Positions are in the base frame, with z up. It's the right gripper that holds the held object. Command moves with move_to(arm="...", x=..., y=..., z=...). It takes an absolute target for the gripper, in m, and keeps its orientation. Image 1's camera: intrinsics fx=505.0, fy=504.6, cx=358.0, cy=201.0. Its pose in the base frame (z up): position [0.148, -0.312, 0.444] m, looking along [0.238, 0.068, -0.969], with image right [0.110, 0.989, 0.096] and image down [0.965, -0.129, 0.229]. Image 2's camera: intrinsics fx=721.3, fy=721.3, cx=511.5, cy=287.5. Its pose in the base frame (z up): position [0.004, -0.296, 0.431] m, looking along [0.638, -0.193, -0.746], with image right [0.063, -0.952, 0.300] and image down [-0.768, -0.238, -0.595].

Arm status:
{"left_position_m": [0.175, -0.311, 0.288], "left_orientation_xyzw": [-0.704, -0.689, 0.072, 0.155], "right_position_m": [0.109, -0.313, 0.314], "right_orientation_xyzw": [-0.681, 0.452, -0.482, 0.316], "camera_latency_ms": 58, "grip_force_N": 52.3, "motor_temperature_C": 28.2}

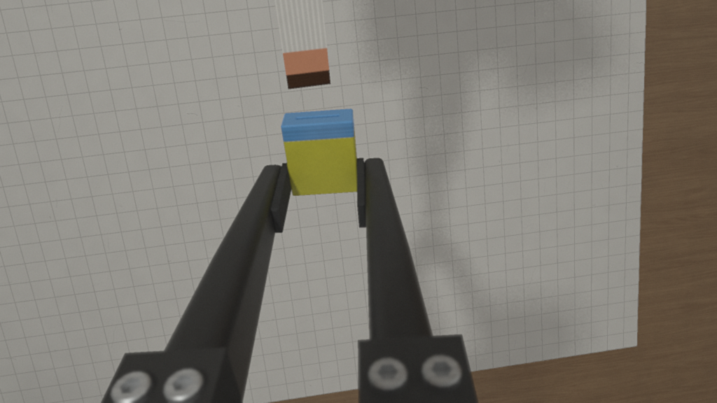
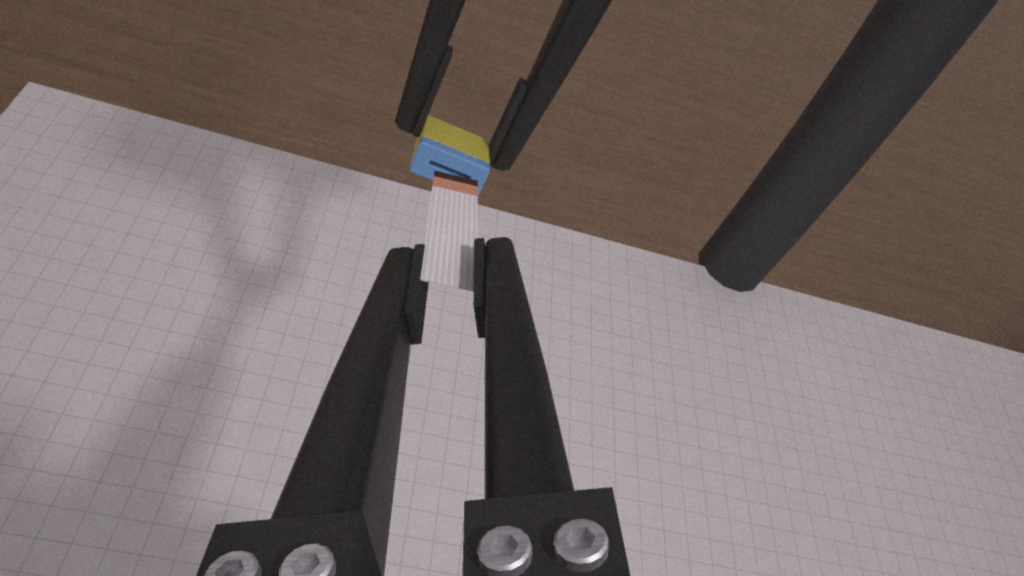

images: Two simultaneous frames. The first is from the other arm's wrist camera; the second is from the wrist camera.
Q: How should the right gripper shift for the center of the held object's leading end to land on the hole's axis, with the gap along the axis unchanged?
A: move_to(arm="right", x=0.108, y=-0.312, z=0.311)
